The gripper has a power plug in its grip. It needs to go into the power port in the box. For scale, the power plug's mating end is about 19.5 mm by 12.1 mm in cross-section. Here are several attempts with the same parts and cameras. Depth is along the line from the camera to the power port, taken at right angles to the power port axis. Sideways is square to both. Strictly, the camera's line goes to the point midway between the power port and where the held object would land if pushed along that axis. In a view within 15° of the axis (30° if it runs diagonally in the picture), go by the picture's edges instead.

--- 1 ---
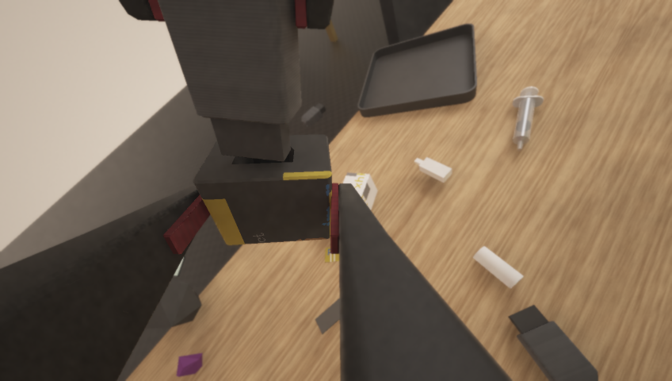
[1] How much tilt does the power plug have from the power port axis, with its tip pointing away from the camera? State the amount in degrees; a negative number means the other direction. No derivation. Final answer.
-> -2
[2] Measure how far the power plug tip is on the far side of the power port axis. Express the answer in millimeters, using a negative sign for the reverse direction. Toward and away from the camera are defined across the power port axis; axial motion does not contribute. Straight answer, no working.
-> -4.2
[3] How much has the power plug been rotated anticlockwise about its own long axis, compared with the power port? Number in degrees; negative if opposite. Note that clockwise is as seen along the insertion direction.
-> -12
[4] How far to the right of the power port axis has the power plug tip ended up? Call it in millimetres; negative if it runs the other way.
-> -1.3
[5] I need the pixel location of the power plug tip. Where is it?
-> (260,149)
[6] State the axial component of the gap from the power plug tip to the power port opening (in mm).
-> 4.2 mm

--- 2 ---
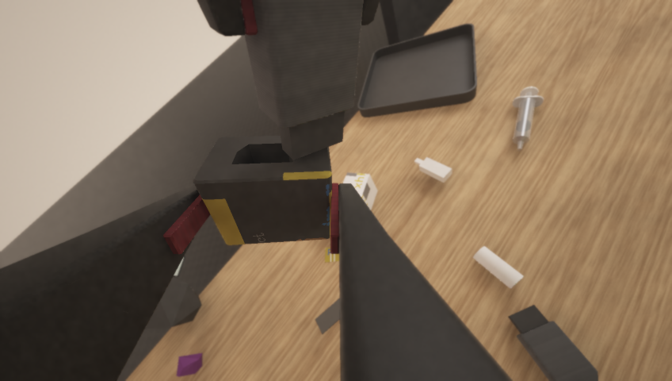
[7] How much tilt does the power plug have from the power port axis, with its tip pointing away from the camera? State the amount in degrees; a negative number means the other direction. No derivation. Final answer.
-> 3
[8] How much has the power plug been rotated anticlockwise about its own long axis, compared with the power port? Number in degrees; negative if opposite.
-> 32
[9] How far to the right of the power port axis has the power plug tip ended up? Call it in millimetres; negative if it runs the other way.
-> 15.5
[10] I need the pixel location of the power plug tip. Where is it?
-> (309,142)
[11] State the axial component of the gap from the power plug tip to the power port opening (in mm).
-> 3.2 mm

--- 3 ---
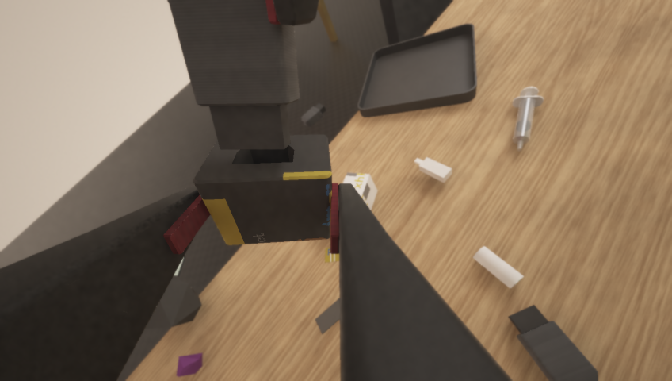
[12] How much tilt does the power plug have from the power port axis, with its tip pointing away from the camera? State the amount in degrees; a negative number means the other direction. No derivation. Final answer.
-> -15
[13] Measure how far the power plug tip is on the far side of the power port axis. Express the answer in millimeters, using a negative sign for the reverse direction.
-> -4.5
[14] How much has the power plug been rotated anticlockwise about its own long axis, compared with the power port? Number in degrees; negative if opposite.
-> -8
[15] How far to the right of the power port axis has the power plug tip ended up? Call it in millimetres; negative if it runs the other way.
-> -1.1
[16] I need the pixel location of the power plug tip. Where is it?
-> (259,144)
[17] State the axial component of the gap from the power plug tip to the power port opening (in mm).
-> 6.0 mm

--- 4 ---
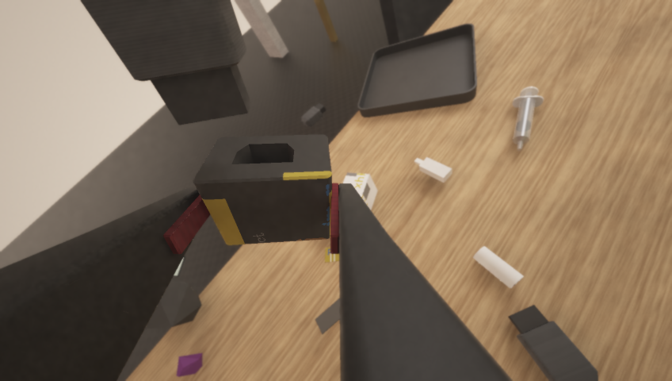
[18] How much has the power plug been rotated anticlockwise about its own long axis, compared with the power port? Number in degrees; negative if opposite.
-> 4
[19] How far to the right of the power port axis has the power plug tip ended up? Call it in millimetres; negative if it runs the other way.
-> -10.2
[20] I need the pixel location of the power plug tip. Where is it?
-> (218,110)
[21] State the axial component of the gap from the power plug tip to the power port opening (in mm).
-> 15.2 mm

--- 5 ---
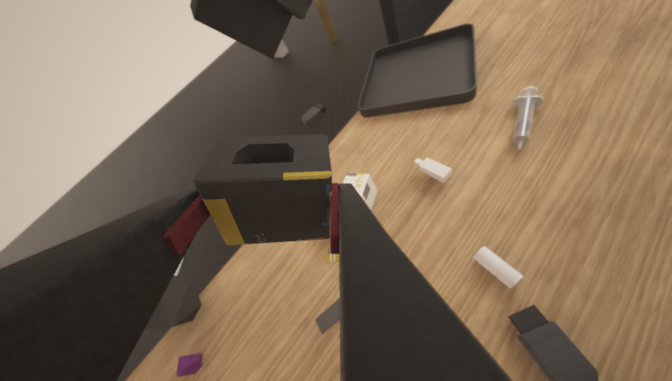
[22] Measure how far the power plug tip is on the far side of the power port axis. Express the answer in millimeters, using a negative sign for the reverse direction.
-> 6.1
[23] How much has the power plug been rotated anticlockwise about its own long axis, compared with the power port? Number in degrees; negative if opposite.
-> 25
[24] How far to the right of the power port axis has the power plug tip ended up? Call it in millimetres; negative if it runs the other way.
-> -1.1
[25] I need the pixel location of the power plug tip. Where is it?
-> (232,31)
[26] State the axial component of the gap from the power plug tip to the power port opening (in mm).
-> 34.1 mm

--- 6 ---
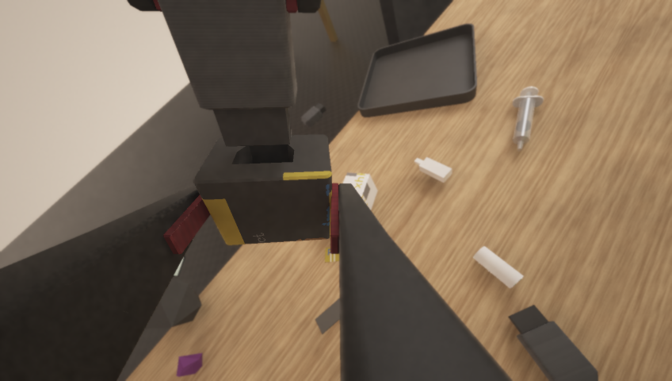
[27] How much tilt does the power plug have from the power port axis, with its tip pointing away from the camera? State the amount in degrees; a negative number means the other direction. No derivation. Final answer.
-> 0
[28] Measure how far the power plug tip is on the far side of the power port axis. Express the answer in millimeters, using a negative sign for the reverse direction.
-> 0.0
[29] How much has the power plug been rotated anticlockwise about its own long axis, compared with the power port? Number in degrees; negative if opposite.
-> 0
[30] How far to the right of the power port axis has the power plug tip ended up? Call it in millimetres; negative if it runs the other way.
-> 0.0
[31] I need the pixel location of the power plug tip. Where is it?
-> (261,136)
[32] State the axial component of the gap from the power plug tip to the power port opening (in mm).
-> 6.3 mm

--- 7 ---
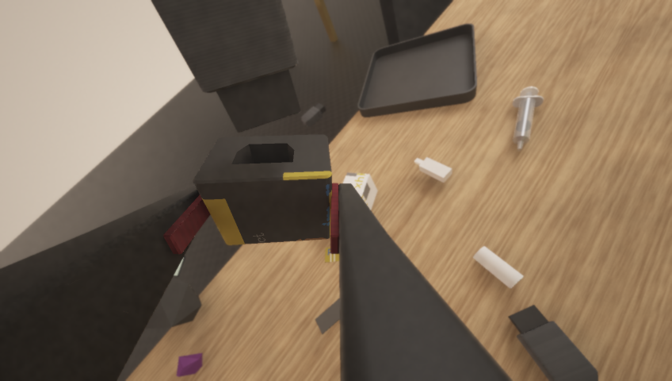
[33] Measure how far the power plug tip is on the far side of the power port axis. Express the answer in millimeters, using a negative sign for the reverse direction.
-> 0.5
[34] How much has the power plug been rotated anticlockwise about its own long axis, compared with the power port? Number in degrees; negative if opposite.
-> 16
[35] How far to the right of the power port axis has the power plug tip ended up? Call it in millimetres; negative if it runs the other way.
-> 3.2
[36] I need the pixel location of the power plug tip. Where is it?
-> (267,115)
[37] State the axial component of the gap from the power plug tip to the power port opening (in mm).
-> 12.9 mm

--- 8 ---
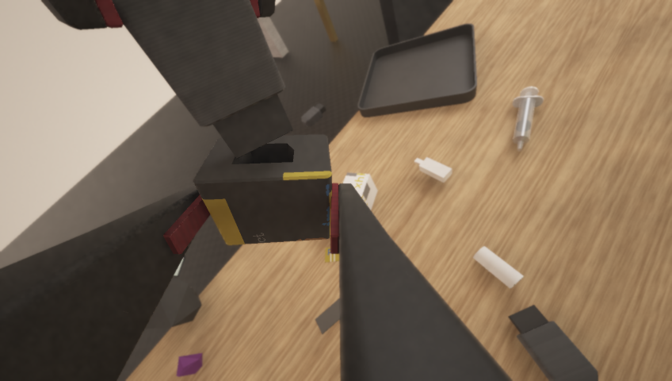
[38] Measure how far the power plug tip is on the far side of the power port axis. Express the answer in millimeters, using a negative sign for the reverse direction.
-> 0.1
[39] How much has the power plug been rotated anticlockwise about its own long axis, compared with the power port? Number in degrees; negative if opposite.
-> 23
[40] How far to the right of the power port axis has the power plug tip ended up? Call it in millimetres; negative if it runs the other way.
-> 0.0
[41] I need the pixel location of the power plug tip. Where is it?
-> (261,137)
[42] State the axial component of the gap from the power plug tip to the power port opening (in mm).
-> 5.8 mm
